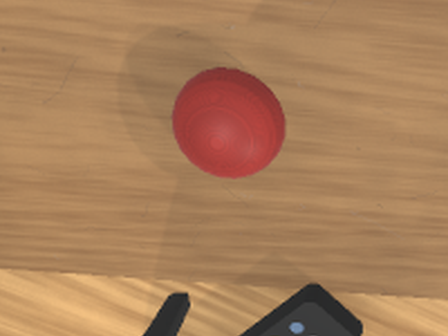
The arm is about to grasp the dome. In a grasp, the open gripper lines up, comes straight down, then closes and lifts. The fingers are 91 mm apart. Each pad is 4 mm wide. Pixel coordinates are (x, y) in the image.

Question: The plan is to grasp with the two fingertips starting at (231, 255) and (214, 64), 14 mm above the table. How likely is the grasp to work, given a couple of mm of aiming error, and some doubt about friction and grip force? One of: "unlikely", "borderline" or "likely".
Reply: borderline
